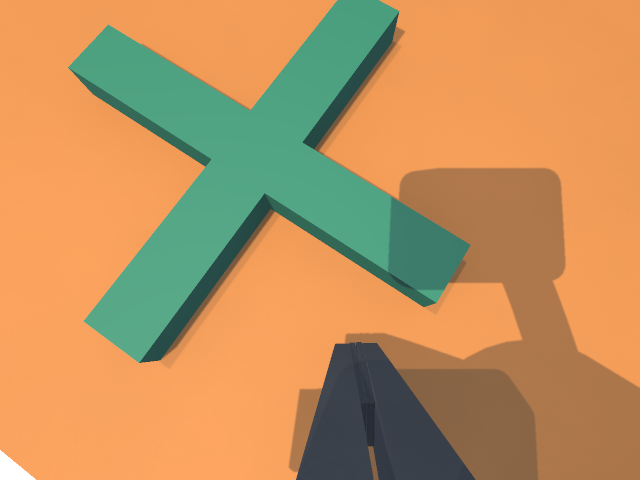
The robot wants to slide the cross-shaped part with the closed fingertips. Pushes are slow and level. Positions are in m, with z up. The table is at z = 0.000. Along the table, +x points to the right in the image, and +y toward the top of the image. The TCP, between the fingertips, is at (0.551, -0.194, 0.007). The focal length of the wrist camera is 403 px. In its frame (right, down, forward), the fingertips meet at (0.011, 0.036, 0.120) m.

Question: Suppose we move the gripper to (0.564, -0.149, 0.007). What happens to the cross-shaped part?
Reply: It slides, and turns counterclockwise by about 15° (seen from above).
